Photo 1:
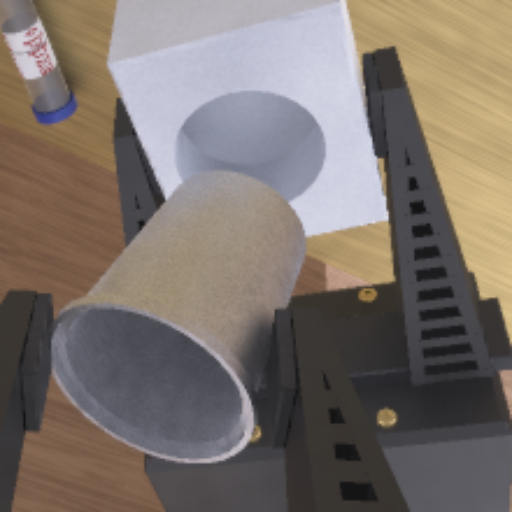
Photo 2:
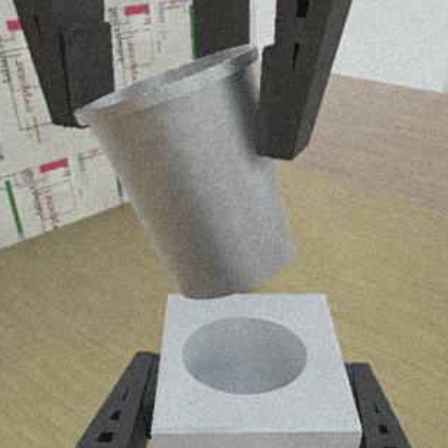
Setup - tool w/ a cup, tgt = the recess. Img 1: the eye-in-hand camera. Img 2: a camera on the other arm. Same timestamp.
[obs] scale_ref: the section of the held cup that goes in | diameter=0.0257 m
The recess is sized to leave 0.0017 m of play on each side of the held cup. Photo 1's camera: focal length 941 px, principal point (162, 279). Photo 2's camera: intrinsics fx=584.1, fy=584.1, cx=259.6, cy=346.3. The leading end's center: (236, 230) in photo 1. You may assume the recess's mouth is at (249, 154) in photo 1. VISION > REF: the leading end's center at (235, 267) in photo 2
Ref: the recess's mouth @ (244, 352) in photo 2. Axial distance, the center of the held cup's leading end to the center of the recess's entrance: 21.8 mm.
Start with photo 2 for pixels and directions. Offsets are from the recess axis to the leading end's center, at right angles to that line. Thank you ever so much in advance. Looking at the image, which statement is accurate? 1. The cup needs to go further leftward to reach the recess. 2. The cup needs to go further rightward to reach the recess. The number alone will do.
2

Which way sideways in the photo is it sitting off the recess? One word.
left
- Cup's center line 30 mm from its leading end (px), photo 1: (167, 349)
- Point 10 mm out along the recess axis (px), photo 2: (246, 316)

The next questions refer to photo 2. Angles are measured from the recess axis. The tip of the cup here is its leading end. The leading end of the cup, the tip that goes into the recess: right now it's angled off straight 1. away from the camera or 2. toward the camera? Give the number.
2
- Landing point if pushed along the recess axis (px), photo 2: (233, 350)
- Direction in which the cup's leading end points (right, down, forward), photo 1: [0.40, -0.65, 0.64]
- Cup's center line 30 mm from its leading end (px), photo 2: (181, 124)

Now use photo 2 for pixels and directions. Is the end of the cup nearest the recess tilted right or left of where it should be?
right

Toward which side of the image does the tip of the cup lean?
Right
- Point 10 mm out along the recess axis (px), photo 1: (250, 188)
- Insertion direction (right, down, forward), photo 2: [-0.04, 0.80, 0.60]

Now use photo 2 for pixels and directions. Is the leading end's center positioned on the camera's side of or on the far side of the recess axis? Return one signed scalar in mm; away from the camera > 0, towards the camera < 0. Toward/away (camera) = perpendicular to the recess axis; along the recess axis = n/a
+0.8

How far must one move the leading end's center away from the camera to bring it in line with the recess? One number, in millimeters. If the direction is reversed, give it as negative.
-0.8

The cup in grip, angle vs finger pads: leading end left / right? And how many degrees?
Right, 21°
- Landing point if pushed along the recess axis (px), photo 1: (235, 153)

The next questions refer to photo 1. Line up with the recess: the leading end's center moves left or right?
Right

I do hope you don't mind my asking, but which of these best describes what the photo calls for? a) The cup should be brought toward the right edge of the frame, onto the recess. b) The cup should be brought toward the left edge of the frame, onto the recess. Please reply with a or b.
a

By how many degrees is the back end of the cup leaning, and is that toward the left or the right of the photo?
21°, toward the left.
